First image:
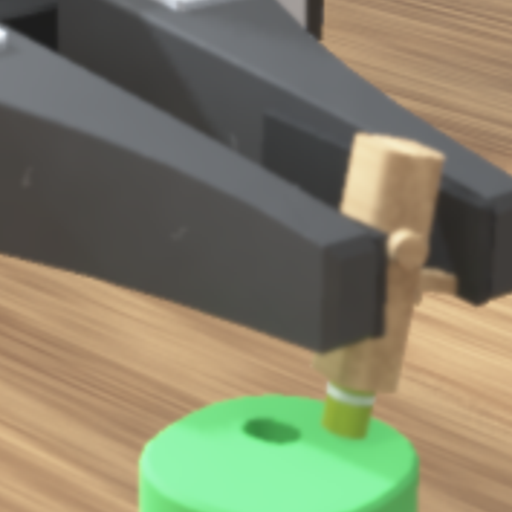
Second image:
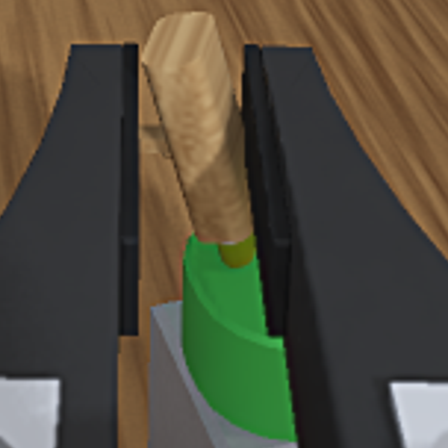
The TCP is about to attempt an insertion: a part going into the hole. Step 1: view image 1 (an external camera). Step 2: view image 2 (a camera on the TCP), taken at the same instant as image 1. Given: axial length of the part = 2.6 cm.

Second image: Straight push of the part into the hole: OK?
Not yet. Tilt the part's tail end 15° right and 6° away from the camera, pivoting on its lower end. Roll it 33° counterclockwise, as seen from its tail end. Move the part 4.7 mm right and 4.2 mm toward the camera. Then push it straight in.

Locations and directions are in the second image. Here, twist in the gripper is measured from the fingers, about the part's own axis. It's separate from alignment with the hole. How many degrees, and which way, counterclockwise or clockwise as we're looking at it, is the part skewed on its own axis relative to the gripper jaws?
16 degrees clockwise

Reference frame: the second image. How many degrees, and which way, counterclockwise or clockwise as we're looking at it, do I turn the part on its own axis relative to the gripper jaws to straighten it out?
16 degrees counterclockwise
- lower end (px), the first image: (343, 431)
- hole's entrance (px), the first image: (272, 431)
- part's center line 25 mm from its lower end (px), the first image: (398, 154)
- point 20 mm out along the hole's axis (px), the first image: (277, 221)
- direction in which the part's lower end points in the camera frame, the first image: [-0.18, 0.97, 0.15]
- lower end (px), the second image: (240, 250)
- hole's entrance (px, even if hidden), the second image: (286, 288)
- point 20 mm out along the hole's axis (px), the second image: (297, 109)
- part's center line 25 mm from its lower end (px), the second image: (179, 45)
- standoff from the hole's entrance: 0.7 mm
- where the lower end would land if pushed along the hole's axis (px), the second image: (239, 256)
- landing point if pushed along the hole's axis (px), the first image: (343, 438)
